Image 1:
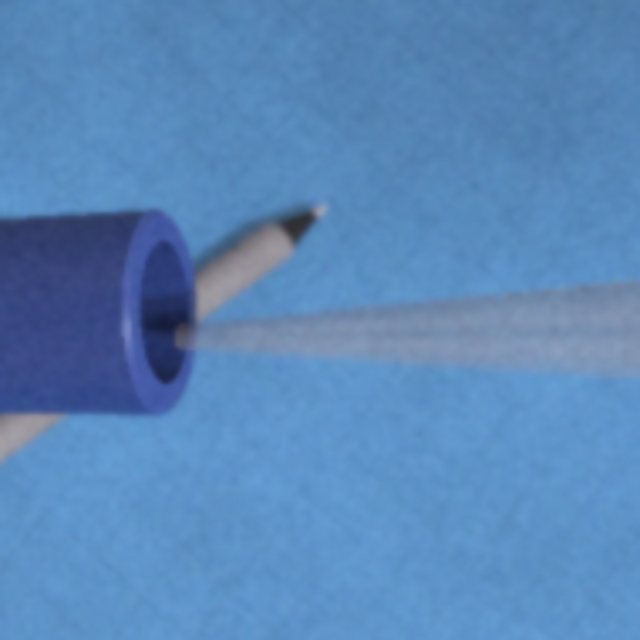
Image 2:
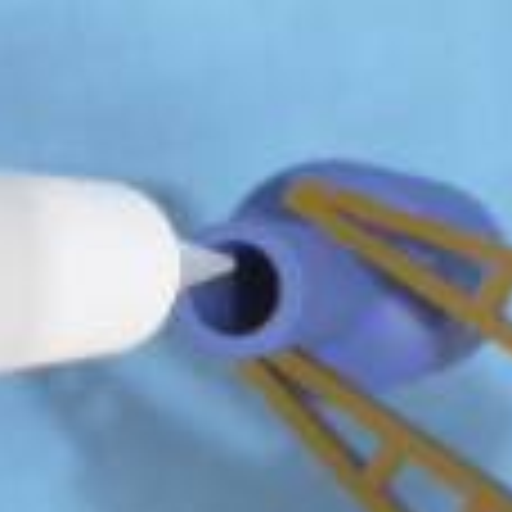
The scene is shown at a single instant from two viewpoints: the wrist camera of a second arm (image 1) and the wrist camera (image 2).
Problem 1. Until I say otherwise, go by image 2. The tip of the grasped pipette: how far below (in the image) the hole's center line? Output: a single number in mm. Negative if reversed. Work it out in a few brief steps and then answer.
Tip at (227, 263), hole at (234, 288)
Gap along the axis ≈ 0.2 mm
Pushed straight in, it lands at (227, 263)
Its miss has a component of 25.2 px up in the image
Scale that way ≈ 9.86 px/mm
Offset = 25.2 / 9.86 = 2.6 mm
Answer: -2.6

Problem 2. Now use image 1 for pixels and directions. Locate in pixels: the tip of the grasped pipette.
(178, 337)

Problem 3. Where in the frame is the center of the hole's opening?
(165, 312)

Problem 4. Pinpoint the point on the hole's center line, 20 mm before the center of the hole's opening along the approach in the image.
(471, 305)

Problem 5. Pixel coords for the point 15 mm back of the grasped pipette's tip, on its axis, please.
(399, 333)

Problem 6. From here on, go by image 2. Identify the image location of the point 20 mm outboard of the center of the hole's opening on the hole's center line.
(184, 292)

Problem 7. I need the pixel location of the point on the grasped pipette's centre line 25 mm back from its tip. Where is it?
(160, 265)

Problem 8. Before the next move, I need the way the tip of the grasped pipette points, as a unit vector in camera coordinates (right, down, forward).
[0.29, 0.01, 0.96]

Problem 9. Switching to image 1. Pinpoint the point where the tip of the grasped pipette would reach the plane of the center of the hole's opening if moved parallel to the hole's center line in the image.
(176, 337)
